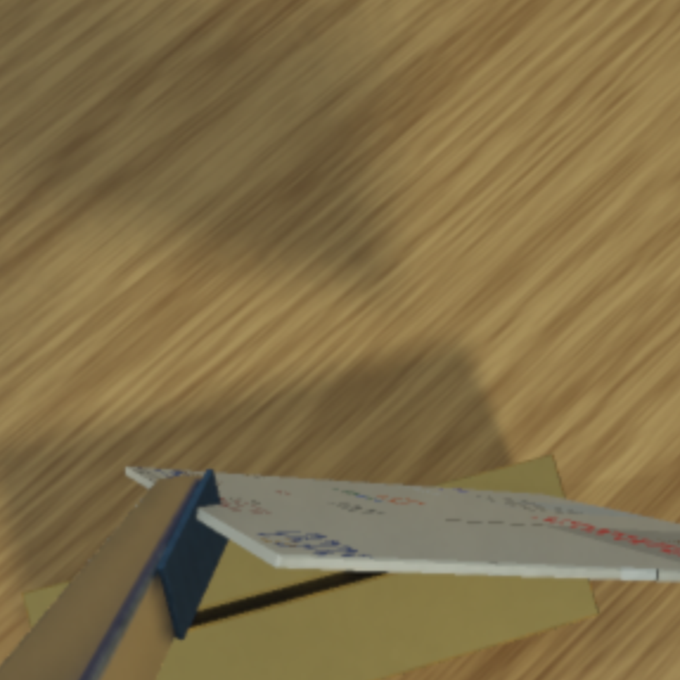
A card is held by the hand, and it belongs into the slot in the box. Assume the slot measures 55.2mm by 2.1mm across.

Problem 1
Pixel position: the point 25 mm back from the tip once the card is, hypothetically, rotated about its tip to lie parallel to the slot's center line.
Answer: [348, 451]
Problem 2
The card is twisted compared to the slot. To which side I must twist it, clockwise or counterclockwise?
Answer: Counterclockwise
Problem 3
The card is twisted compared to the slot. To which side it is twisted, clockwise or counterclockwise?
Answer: Clockwise
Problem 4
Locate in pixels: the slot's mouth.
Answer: [359, 573]
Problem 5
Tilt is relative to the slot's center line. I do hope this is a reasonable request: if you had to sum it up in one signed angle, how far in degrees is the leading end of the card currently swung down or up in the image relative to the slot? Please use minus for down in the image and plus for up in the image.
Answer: +12°
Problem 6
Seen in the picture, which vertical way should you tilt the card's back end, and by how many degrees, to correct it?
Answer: Up, 12°
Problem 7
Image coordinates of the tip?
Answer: [348, 484]
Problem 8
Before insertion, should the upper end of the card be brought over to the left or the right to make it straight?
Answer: left
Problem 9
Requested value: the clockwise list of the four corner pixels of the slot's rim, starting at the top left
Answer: [170, 618], [533, 518], [536, 531], [174, 632]
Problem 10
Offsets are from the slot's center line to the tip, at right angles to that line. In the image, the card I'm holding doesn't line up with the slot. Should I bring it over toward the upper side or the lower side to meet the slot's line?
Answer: lower
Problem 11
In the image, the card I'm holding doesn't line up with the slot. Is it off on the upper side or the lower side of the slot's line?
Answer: upper
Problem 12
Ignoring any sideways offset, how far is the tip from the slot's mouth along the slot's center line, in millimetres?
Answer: Hard to tell from nearly end-on: probably 14 to 36 mm. A side view would settle it.
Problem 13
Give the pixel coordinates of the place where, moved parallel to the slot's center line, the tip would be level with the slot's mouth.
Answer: [348, 514]
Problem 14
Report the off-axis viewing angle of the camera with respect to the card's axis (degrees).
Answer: 15
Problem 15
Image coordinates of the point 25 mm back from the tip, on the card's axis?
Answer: [405, 501]
